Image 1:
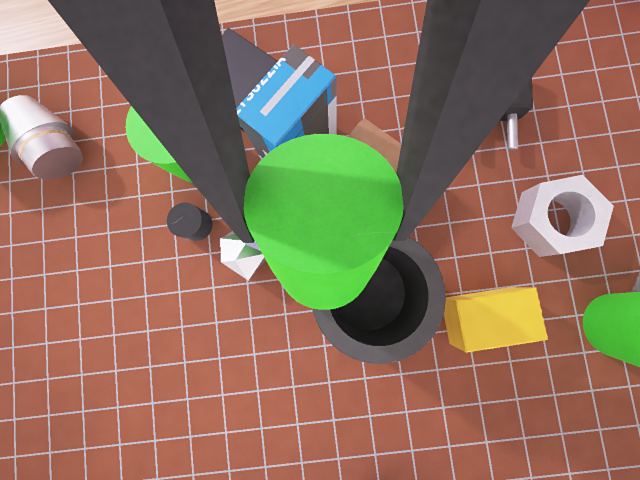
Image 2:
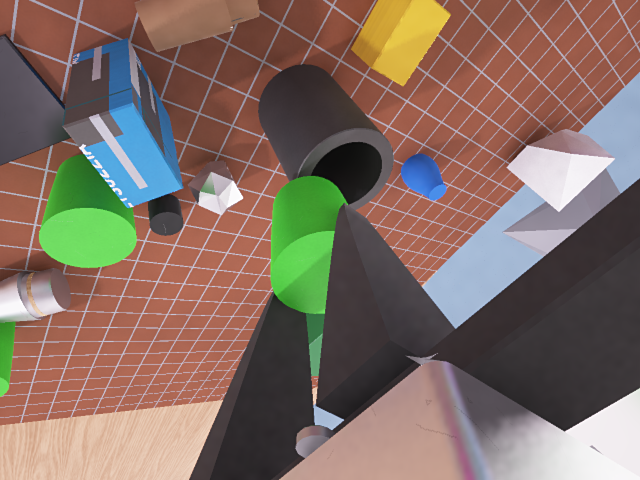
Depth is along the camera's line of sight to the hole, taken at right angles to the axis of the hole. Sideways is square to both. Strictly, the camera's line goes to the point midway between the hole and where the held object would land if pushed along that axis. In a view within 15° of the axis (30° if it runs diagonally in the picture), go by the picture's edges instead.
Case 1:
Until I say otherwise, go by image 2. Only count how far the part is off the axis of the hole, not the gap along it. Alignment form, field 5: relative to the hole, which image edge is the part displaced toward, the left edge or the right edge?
Left edge

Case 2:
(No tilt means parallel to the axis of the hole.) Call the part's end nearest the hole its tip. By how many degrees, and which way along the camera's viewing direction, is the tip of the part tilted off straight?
16° away from the camera

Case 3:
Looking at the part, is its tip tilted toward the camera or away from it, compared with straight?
away

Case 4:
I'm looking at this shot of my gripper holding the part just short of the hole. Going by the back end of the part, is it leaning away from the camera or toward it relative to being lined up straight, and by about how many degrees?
Toward the camera, 16°

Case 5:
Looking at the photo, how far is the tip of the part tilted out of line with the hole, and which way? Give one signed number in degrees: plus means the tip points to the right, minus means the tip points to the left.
6°

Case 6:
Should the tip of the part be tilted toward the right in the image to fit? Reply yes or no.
no
